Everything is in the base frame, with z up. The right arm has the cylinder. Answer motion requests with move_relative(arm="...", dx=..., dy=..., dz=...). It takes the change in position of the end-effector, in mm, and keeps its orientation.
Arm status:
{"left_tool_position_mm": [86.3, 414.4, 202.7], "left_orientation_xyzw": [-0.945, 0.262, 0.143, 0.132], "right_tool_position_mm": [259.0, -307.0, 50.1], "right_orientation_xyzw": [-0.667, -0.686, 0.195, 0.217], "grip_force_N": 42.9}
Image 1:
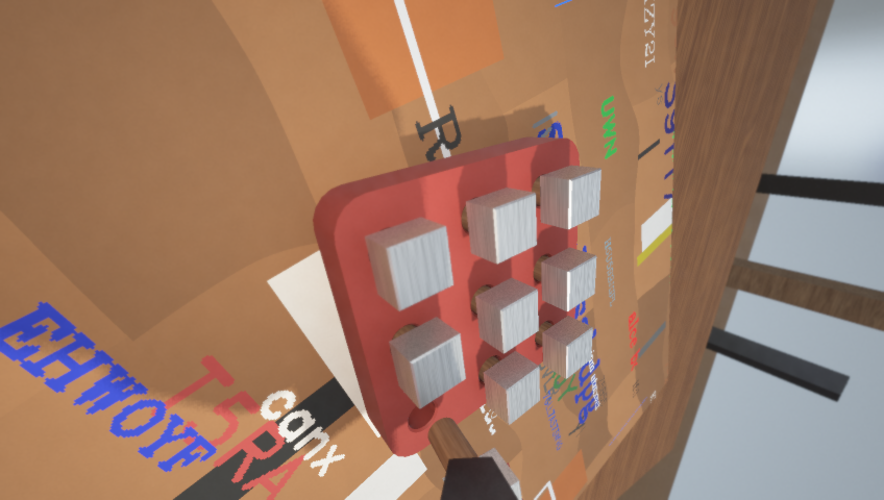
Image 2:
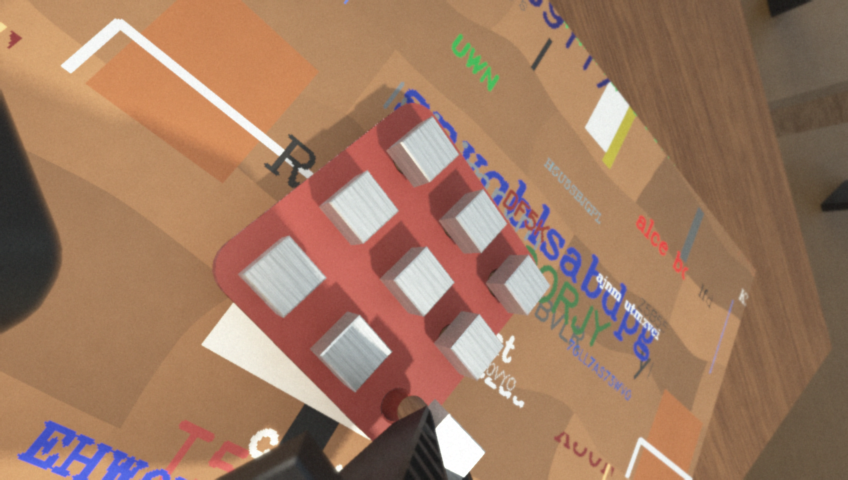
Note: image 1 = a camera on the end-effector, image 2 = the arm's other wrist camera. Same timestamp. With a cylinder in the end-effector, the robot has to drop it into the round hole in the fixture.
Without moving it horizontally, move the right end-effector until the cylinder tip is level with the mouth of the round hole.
move_relative(arm="right", dx=0.0, dy=0.0, dz=-9.4)
